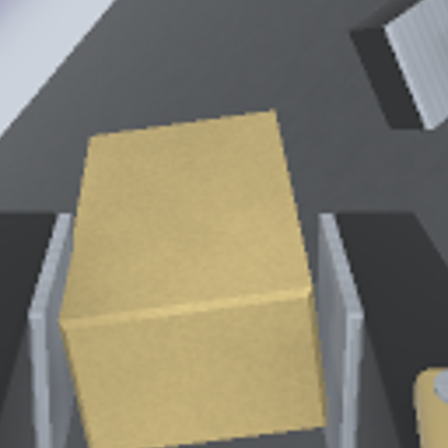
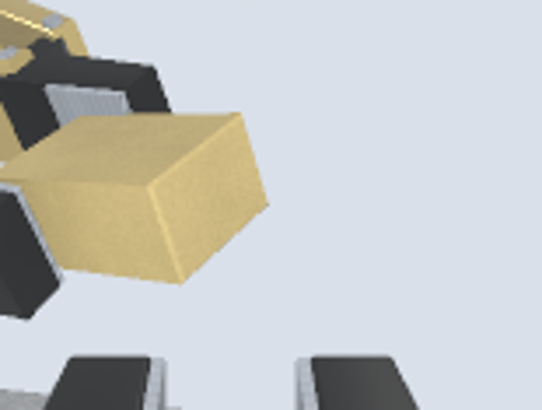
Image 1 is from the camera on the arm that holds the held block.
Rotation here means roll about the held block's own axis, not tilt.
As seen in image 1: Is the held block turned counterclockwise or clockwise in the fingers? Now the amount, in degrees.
8° counterclockwise
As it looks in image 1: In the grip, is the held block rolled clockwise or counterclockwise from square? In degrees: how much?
8° counterclockwise
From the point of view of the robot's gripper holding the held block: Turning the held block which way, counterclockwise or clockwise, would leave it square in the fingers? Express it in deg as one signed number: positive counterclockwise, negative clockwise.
-8
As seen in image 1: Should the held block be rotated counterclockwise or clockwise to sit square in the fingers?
clockwise
